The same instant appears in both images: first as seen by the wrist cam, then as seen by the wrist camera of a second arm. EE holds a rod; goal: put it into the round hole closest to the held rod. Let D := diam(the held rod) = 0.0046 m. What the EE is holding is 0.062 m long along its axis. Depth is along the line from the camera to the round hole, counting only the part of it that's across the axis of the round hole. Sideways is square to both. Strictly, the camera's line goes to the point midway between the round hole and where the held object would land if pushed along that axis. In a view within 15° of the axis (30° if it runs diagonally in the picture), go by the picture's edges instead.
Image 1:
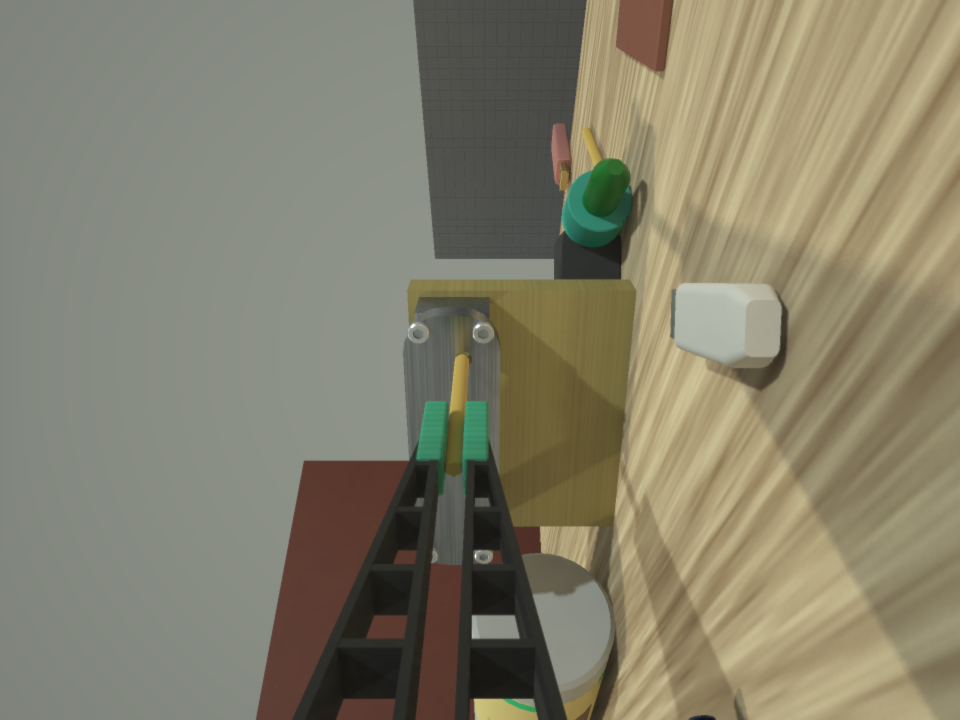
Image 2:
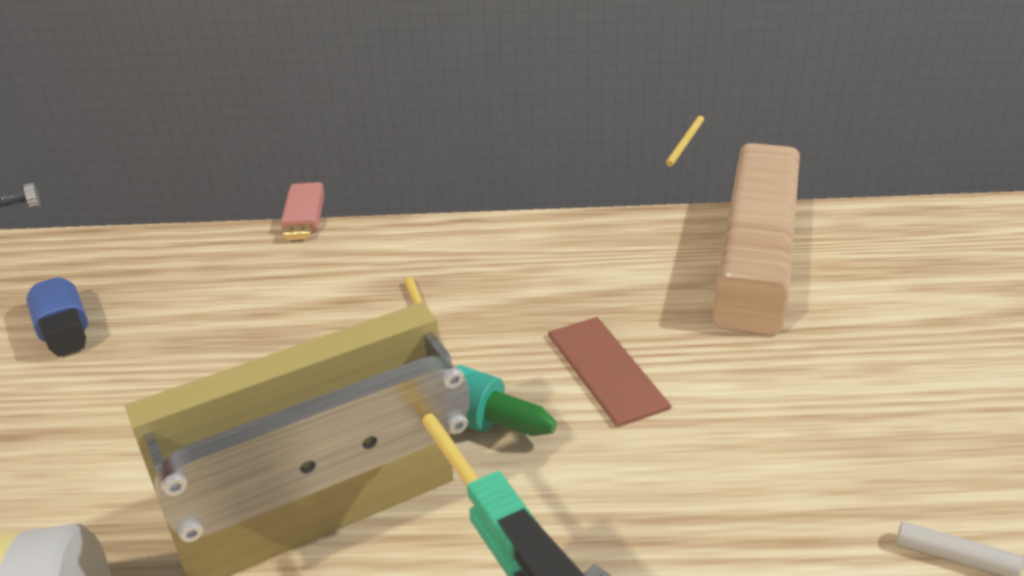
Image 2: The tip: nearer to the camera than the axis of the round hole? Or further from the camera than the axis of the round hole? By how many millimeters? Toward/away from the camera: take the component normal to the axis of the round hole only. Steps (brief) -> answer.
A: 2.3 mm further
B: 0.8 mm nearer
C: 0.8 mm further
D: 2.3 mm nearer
Image 2: tip at x=427, y=418, round hole at x=429, y=419
Image 1: tip at x=462, y=360, round hole at x=463, y=359
Let g be the gap along the axis, d the offset away from image 2's camera, and s the offset to the right in image 2
s ≈ -0.2 mm
In image 2 it looks -0.4 mm out along the axis: 0.73 g + 0.68 d = -0.4
In image 1 it looks -0.6 mm across the axis (right is positive): 0.91 d - 0.42 s = -0.6
Solving: g = 0.2 mm, d = -0.8 mm
Answer: B

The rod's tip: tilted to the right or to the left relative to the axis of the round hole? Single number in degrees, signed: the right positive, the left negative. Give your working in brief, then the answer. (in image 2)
Tip at x=427, y=418
30 mm back along its center line: x=468, y=476
If it were straight, that would be at x=468, y=476
The difference has a component of 0.0 px to the right
At about 3.28 px/mm, that's 0.0 / 3.28 = 0.0 mm
Its rear end leans asin(0.0 / 30) = 0° that way
Answer: 0
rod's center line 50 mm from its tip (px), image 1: x=455, y=442
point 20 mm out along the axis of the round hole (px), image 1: x=461, y=387
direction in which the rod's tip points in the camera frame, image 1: [0.00, -0.42, 0.91]
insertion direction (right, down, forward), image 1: [0.00, -0.42, 0.91]
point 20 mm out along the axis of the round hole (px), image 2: x=455, y=457
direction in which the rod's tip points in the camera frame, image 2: [-0.48, -0.50, 0.72]
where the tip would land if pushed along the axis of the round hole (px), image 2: x=427, y=418
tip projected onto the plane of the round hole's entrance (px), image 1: x=462, y=360
